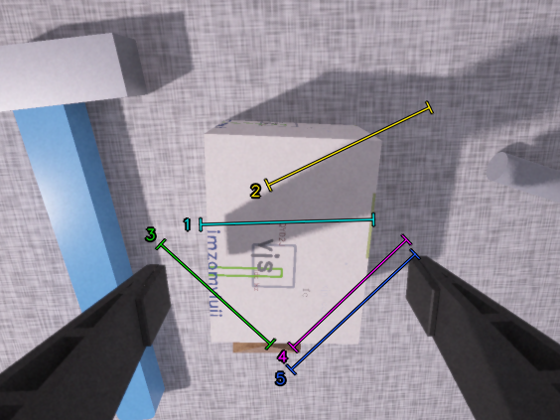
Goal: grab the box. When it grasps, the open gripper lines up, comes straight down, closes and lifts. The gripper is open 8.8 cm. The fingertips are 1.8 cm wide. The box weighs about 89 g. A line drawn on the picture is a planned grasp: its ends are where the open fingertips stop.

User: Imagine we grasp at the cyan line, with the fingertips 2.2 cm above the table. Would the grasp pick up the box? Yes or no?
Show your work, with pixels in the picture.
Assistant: Open fingertips: (200, 224) and (373, 219)
Way in: clear.
The fingers overlap it by 3.1 cm from their tips.
Width at the pads: 6.9 cm
Once gripped, the pads press on it head-on.
Weight: about 89 g
Center of mass: (288, 226), 0.2 cm horizontally from the middle of where it's gripped
The pads can hold that.
Answer: Yes
